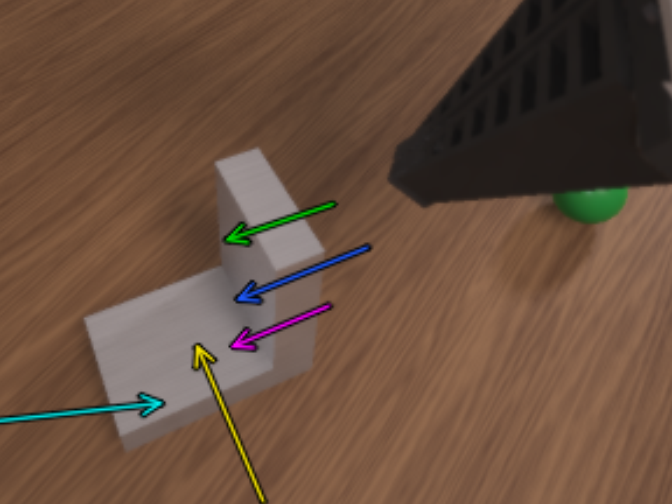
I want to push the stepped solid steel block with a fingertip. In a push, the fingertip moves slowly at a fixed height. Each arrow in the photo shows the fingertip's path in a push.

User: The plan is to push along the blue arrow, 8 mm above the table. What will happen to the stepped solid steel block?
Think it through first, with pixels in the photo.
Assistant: The push goes from [367, 247] to [238, 299].
In the photo, it goes mostly left.
The center of mass is at [230, 303]. Projected to the push's height, it's at [231, 327].
The push's line passes above the center of mass.
Pushing left, above the center of mass, turns it counterclockwise.
Answer: It slides, and turns counterclockwise by about 10° (seen from above).
